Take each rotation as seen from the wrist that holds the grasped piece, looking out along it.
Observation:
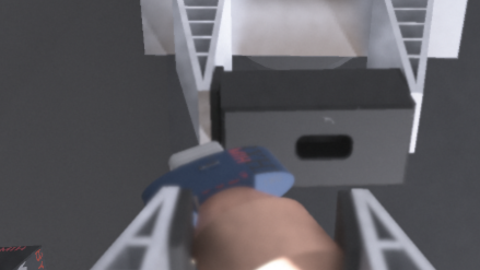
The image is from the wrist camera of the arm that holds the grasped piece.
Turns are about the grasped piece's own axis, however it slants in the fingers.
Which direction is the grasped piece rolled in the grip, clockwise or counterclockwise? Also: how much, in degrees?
Counterclockwise, 11°
